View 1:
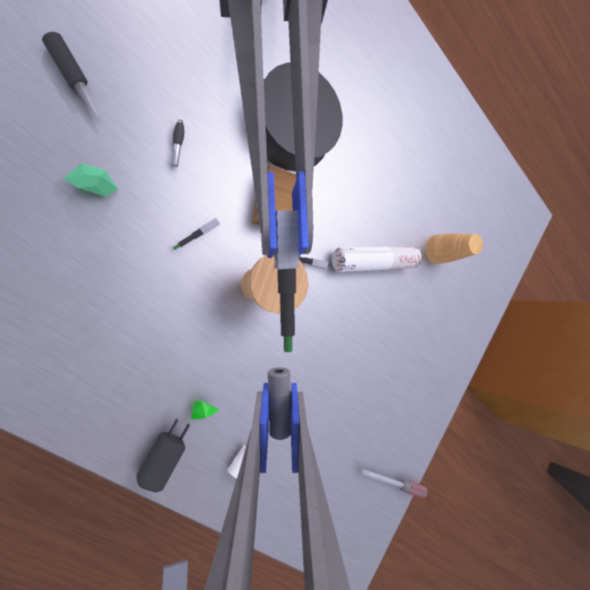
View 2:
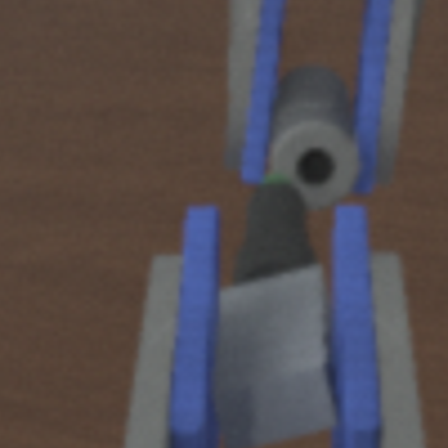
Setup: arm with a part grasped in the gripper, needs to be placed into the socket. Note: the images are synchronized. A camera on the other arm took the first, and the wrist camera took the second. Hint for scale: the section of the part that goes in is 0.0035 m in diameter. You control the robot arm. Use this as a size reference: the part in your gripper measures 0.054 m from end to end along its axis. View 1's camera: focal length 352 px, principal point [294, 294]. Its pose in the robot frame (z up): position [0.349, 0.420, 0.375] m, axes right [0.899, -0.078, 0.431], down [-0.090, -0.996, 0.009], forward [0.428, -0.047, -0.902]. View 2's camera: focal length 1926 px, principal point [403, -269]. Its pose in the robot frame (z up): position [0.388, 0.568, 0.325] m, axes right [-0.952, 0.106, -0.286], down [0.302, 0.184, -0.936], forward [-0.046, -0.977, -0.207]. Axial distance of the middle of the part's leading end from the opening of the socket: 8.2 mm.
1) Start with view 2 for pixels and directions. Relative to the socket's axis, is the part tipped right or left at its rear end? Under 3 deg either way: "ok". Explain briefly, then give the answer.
Tip at [276, 190]
50 mm back along its center line: [275, 386]
If it were straight, that would be at [275, 388]
The difference has a component of 0.0 px left
At about 14.01 px/mm, that's 0.0 / 14.01 = 0.0 mm
Its rear end leans asin(0.0 / 50) = 0° that way
So: ok
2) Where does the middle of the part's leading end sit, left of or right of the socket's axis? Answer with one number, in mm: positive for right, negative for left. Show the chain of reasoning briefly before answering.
Tip at [276, 190], socket at [315, 167]
Gap along the axis ≈ 8.2 mm
Pushed straight in, it lands at [277, 167]
Its miss has a component of 38.1 px left
Scale that way ≈ 9.84 px/mm
Offset = 38.1 / 9.84 = 3.9 mm
So: -3.9
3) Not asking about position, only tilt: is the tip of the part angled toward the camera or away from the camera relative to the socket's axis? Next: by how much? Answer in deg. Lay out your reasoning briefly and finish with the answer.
Tip at [276, 190]
50 mm back along its center line: [275, 386]
If it were straight, that would be at [275, 388]
The difference has a component of 1.4 px toward the camera
At about 13.73 px/mm, that's 1.4 / 13.73 = 0.1 mm
Its rear end leans asin(0.1 / 50) = 0° that way
So: 0 deg
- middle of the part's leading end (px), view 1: [288, 351]
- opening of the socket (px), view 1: [278, 371]
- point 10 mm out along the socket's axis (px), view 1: [278, 347]
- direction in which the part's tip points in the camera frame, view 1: [0.01, 0.98, 0.18]
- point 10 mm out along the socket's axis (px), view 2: [317, 195]
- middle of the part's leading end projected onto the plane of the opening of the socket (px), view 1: [288, 370]
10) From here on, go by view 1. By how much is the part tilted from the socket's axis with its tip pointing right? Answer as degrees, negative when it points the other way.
0
